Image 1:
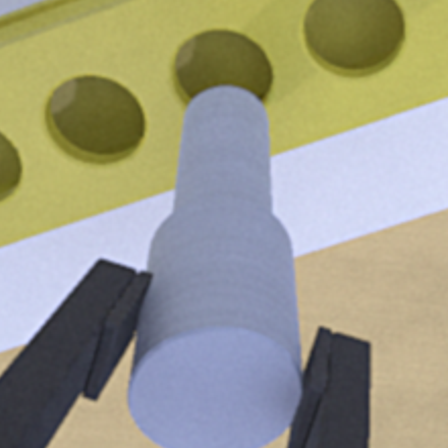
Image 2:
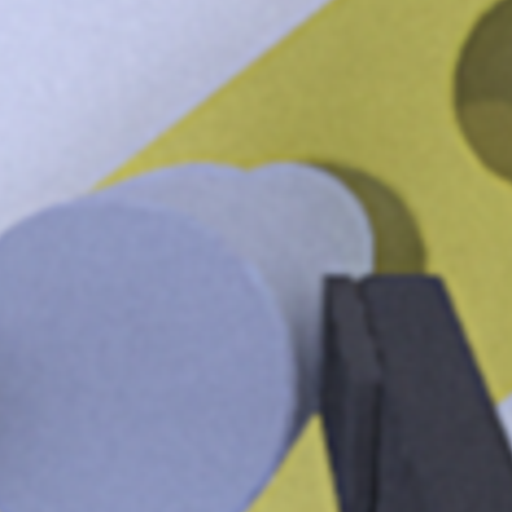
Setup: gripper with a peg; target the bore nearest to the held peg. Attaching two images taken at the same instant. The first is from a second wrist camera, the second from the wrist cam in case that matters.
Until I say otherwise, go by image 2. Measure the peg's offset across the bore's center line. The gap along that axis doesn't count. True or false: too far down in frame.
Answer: False
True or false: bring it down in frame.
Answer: True
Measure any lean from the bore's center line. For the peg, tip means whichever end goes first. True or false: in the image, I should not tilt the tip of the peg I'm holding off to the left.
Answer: False
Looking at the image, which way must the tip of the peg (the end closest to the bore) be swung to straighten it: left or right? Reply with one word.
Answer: left
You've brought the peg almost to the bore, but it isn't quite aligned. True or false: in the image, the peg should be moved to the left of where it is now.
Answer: False
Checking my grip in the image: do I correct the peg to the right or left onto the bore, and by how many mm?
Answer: Right, 3.8 mm
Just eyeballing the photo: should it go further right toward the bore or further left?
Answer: It should go further right.
